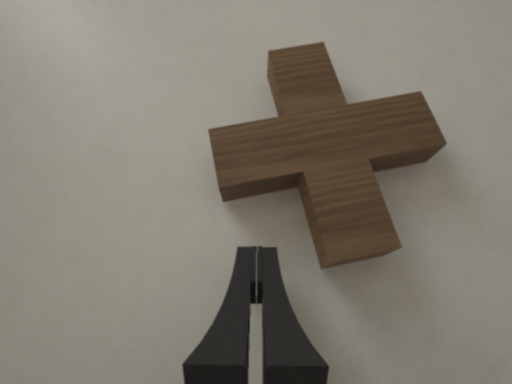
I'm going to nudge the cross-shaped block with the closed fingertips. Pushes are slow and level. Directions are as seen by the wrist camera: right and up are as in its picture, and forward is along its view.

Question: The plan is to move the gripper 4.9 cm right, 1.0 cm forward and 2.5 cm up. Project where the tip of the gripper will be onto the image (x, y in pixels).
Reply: (371, 192)

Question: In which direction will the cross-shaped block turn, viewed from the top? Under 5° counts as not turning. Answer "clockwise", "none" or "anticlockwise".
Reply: anticlockwise
